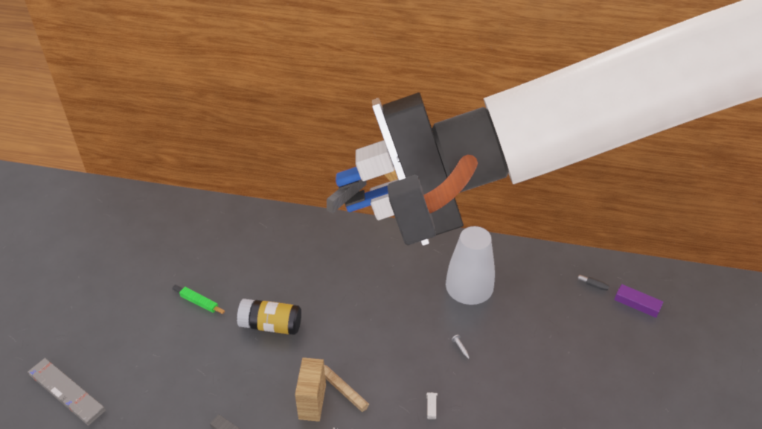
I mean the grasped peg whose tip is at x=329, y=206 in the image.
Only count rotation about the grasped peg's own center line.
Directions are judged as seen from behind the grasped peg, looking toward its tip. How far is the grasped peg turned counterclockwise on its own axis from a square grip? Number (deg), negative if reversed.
28
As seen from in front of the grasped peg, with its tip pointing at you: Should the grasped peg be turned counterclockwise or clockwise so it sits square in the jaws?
Counterclockwise
